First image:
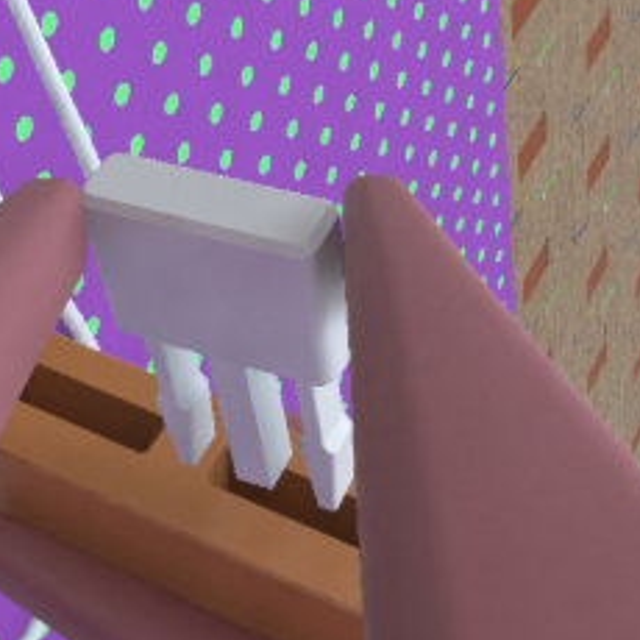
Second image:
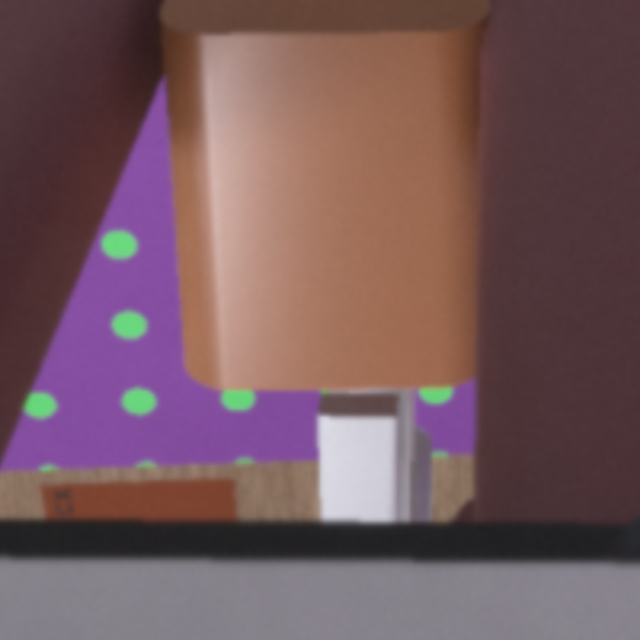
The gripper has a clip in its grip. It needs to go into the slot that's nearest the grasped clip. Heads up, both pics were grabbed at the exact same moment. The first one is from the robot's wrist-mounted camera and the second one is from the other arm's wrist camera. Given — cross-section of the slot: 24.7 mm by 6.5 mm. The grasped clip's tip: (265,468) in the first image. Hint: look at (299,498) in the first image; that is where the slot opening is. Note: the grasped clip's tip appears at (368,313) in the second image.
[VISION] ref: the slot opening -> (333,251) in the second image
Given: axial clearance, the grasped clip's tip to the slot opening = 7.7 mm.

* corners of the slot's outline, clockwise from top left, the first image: (226,443), (398,516), (376,557), (202,480)
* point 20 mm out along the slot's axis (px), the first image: (296,405)
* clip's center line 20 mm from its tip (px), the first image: (241,361)
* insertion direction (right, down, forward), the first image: [0.03, 0.68, 0.74]
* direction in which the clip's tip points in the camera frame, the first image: [0.13, 0.72, 0.68]
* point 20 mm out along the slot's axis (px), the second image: (341,475)
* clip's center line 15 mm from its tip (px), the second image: (371,457)
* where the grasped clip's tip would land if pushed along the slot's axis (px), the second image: (365,226)
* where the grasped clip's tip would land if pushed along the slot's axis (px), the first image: (267,502)
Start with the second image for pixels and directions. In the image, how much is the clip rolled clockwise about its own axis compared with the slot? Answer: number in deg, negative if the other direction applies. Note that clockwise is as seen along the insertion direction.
-2
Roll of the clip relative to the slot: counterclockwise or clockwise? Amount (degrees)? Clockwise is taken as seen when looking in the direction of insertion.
2° counterclockwise
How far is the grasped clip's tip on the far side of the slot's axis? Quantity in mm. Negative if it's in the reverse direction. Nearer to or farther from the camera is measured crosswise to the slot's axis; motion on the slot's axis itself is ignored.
3.2
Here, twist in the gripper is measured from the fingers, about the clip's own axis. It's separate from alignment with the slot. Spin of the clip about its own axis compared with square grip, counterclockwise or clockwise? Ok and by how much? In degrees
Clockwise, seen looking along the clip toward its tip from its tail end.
25° clockwise
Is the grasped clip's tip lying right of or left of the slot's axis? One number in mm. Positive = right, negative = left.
2.5
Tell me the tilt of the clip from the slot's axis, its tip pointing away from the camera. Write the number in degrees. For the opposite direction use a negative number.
-7
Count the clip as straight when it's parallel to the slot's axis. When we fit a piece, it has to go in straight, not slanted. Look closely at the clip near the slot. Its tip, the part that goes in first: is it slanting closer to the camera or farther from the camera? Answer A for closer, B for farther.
A
